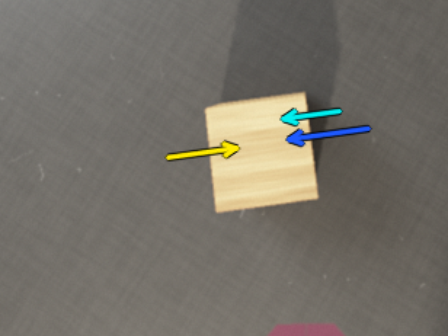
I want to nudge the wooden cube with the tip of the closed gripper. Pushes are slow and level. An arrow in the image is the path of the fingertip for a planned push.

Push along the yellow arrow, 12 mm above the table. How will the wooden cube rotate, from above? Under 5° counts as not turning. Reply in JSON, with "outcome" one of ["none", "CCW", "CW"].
{"outcome": "none"}
